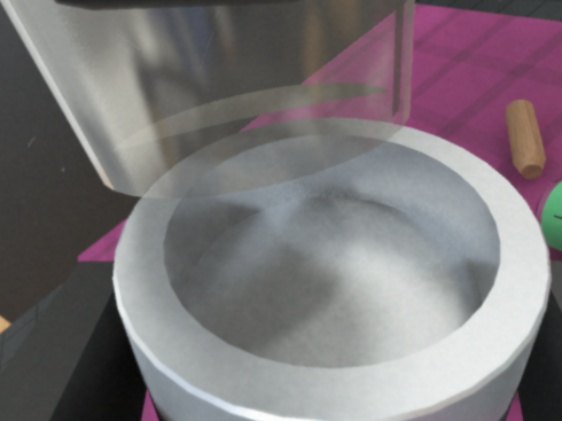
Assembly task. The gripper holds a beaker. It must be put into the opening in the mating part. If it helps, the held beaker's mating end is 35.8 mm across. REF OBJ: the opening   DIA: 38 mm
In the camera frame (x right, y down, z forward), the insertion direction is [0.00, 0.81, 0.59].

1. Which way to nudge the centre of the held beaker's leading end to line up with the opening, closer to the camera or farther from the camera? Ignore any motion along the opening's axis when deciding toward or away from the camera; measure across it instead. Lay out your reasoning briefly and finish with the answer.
Leading end at (257, 130), opening at (332, 222)
Gap along the axis ≈ 8.0 mm
Pushed straight in, it lands at (263, 184)
Its miss has a component of 42.2 px farther from the camera
Scale that way ≈ 5.27 px/mm
Offset = 42.2 / 5.27 = 8.0 mm
So: closer
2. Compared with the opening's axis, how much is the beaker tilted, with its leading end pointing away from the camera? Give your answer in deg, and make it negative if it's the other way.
-15
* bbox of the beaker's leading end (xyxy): [101, 87, 409, 197]
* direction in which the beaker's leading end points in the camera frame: [0.17, 0.92, 0.37]
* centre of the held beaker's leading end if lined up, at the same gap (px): (332, 166)
